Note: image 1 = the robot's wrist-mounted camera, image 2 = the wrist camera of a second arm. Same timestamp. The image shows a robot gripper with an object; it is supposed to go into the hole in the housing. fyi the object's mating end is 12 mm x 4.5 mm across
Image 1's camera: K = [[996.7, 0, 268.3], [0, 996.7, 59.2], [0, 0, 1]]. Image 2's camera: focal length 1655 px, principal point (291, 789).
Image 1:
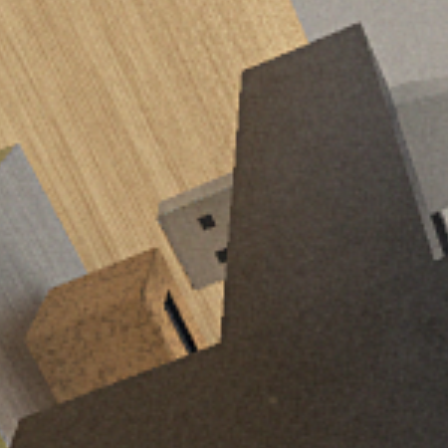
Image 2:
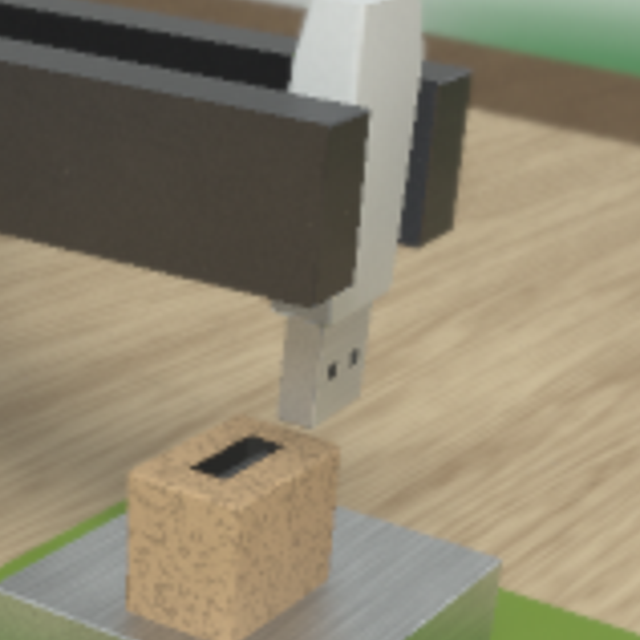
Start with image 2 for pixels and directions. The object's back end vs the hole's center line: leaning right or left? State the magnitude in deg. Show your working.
Leading end at (318, 408)
30 mm back along its center line: (352, 123)
If it were straight, that would be at (343, 121)
The difference has a component of 8.6 px right
At about 10.06 px/mm, that's 8.6 / 10.06 = 0.9 mm
Its back end leans asin(0.9 / 30) = 2° that way, so its leading end points left
Final answer: 2 deg right

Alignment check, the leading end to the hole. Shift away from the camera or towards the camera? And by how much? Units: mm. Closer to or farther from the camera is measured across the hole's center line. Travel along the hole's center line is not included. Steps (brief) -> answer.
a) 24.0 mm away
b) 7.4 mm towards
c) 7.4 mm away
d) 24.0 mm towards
Image 2: leading end at (318, 408), hole at (237, 457)
Image 1: leading end at (176, 247), hole at (185, 336)
Let g be the gap along the axis, d the offset away from image 2's camera, and s the offset to the right in image 2
s ≈ 8.4 mm
In image 2 it looks 5.8 mm out along the axis: 0.92 g + 0.39 d - 0.01 s = 5.8
In image 1 it looks 2.6 mm out along the axis: 0.95 g - 0.25 d + 0.16 s = 2.6
Solving: g = 3.3 mm, d = 7.4 mm
Final answer: b

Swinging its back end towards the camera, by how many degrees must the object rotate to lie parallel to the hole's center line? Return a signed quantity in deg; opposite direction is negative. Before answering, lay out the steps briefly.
If it were straight, the object would be seen about 69° from end-on
It's seen about 68° from end-on
Its back end leans 69 - 68 = 1° towards the camera, so its leading end points away from the camera
Final answer: -1

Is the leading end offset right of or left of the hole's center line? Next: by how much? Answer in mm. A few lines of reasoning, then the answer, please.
Leading end at (318, 408), hole at (237, 457)
Gap along the axis ≈ 3.2 mm
Pushed straight in, it lands at (316, 435)
Its miss has a component of 77.0 px right
Scale that way ≈ 9.18 px/mm
Offset = 77.0 / 9.18 = 8.4 mm
Final answer: 8.4 mm right
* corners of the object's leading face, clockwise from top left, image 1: (157, 201), (195, 275), (194, 292), (155, 217)
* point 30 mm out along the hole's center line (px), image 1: (399, 254)
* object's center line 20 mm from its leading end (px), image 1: (316, 189)
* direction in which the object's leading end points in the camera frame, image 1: [-0.92, 0.39, 0.09]
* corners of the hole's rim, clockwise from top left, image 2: (186, 468), (250, 434), (286, 445), (224, 481)
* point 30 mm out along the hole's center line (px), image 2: (254, 166)
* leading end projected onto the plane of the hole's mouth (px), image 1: (154, 255)

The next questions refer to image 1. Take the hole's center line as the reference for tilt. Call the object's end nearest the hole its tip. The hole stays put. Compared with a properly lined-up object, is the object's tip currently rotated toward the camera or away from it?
The tip is rotated 2° toward the camera.

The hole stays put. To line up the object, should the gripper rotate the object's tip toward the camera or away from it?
Rotate the tip 2° away from the camera.

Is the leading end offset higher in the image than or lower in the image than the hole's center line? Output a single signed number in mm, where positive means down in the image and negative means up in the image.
-11.2
